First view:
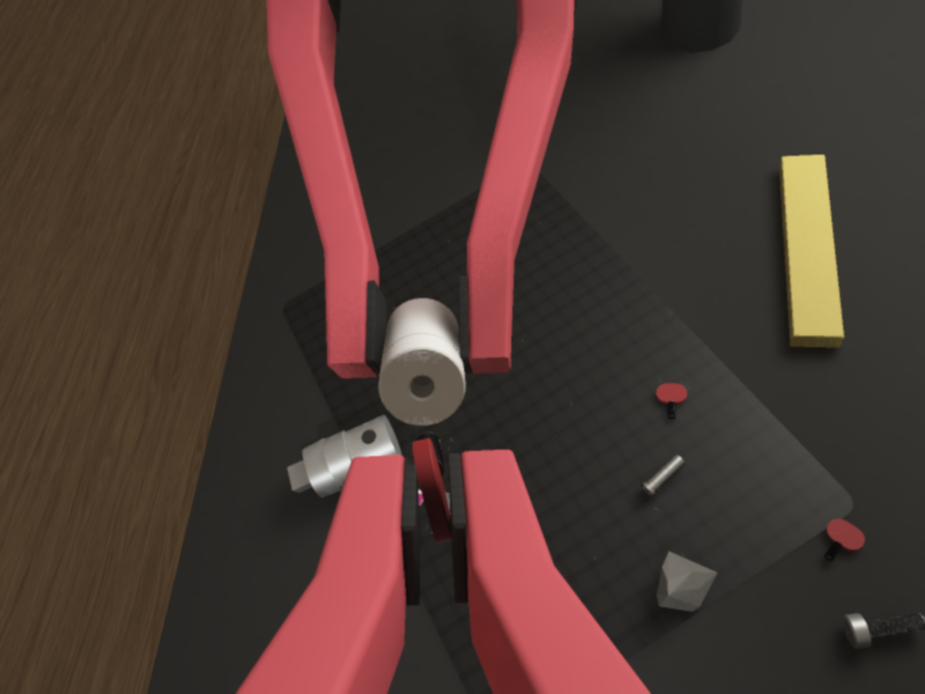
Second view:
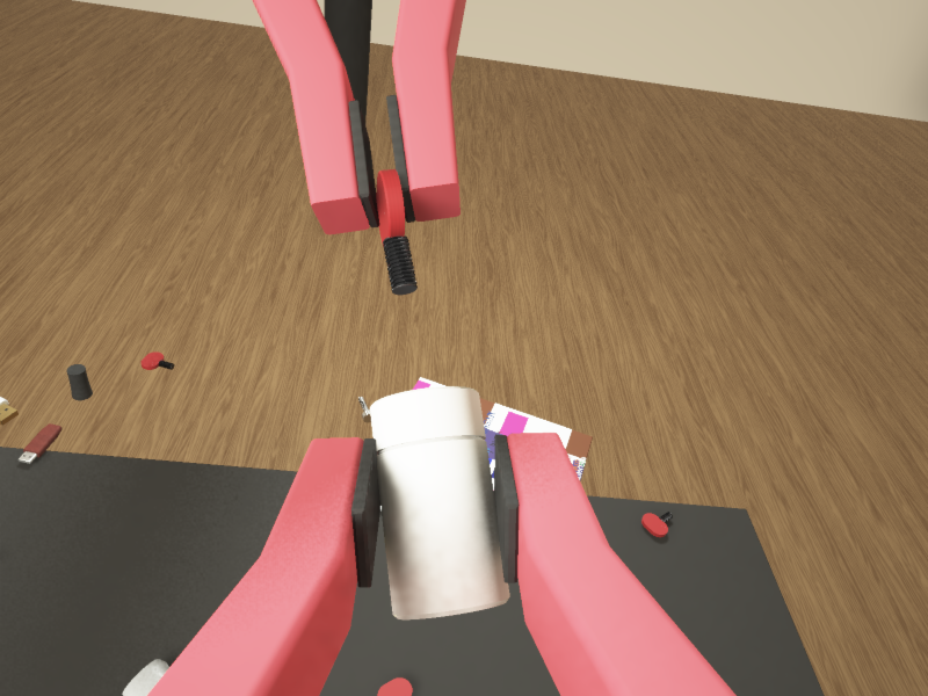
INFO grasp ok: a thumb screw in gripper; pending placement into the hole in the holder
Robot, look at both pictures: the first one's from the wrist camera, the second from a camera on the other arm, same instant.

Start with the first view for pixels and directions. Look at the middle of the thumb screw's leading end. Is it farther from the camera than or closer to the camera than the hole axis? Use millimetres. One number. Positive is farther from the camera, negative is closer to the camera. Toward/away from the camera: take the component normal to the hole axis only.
2
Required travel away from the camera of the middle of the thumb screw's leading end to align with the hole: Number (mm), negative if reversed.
-2
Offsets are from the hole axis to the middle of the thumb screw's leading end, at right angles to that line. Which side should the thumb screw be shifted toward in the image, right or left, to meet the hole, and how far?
Left, 1 mm
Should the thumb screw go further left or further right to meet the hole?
left
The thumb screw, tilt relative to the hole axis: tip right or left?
Left
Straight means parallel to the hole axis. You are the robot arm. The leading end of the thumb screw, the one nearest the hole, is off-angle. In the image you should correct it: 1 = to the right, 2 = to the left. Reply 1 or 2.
1
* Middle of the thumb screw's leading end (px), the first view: [427, 442]
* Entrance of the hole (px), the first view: [422, 387]
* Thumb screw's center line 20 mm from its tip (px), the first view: [435, 502]
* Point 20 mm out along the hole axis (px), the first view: [421, 432]
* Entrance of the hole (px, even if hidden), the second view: [424, 399]
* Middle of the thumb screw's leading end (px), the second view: [404, 290]
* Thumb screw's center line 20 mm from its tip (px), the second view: [386, 194]
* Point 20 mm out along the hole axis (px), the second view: [410, 292]
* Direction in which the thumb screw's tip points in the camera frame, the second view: [0.20, 0.94, -0.27]
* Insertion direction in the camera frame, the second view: [0.14, 0.95, -0.27]
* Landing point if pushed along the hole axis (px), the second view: [419, 402]
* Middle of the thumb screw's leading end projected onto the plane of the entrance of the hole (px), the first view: [427, 394]
